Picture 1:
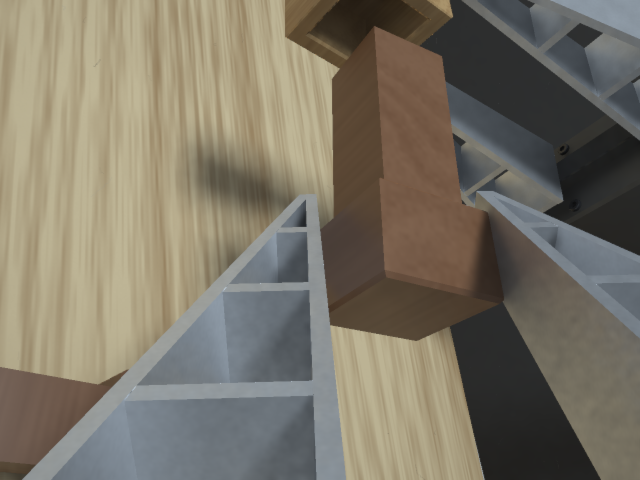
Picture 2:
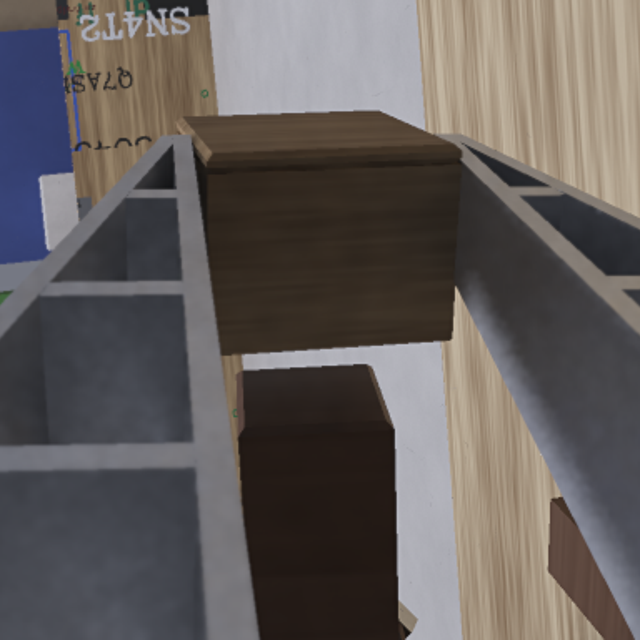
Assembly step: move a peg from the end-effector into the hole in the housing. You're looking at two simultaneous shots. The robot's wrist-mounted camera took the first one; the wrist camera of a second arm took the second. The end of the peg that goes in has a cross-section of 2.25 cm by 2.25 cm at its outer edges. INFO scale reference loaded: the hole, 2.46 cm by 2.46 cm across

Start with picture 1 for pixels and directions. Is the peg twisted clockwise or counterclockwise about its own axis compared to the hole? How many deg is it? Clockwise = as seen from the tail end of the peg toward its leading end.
9 degrees counterclockwise

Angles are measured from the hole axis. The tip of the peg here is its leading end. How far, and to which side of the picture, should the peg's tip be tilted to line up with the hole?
2° to the left

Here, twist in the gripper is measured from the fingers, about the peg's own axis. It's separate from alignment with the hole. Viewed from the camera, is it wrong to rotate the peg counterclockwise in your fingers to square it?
No

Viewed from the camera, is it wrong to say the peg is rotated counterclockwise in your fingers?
Yes

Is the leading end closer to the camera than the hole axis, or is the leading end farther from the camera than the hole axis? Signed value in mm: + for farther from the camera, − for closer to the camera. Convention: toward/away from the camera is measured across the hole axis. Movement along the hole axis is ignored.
+3.9

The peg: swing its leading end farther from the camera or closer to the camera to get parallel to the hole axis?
farther

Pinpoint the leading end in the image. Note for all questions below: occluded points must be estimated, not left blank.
(385, 65)

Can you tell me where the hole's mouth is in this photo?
(367, 27)

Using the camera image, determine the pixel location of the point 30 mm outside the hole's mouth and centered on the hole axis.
(376, 104)

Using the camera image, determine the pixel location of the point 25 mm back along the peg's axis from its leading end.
(390, 135)

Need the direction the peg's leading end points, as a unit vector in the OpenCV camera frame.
[0.00, -0.88, 0.48]

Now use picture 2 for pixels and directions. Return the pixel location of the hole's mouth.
(302, 308)

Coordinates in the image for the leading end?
(309, 393)

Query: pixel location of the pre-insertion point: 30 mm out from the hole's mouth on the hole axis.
(300, 480)

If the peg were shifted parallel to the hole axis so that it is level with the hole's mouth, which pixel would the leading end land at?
(310, 320)

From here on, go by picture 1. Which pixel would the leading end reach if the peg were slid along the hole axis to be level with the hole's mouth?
(381, 36)

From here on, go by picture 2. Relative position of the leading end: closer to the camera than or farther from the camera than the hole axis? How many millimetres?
5.2 mm closer
